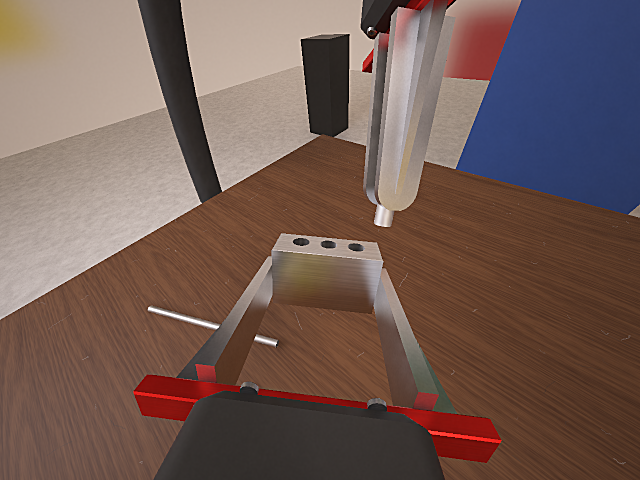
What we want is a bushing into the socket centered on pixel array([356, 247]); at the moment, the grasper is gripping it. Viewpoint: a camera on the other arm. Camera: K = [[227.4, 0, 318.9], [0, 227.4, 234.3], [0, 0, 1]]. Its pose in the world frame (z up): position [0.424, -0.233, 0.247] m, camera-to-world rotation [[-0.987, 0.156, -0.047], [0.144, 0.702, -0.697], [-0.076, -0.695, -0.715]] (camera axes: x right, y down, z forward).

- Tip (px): (382, 224)
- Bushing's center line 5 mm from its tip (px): (384, 215)
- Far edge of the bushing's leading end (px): (382, 222)
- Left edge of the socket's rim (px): (347, 245)
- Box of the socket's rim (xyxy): [347, 243, 364, 251]
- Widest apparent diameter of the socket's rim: 17 px
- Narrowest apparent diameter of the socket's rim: 8 px
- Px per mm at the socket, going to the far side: 0.8
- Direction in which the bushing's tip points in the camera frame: [-0.11, 0.94, 0.33]
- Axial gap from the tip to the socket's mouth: 14.0 mm
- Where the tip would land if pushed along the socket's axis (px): (377, 246)
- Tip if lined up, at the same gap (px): (359, 224)
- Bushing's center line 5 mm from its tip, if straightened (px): (384, 215)
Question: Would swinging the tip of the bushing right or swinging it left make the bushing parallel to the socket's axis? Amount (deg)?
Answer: Right, 1°
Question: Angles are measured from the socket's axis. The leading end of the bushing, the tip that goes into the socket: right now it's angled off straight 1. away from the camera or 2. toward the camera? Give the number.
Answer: 2
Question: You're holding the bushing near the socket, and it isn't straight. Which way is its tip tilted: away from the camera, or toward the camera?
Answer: toward
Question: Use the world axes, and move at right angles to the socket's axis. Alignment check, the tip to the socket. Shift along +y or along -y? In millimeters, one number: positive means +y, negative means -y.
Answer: 0.2
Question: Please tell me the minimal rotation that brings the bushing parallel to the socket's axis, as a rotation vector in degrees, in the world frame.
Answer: [-6, 3, 0]
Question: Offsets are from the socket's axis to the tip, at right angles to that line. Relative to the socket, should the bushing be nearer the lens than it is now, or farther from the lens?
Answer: Nearer
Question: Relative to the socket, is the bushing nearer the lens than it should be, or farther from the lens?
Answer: Farther
